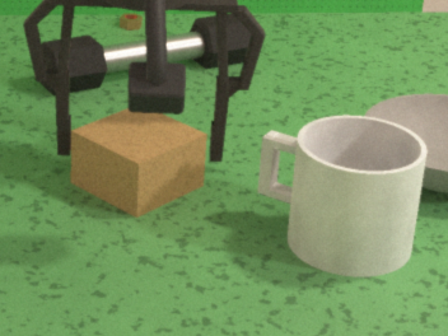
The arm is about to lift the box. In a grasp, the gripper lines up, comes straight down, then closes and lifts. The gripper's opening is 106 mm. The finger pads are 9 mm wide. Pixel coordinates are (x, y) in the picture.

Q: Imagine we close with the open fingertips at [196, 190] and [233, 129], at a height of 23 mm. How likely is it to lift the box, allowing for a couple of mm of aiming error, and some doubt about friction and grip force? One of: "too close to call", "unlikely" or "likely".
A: unlikely
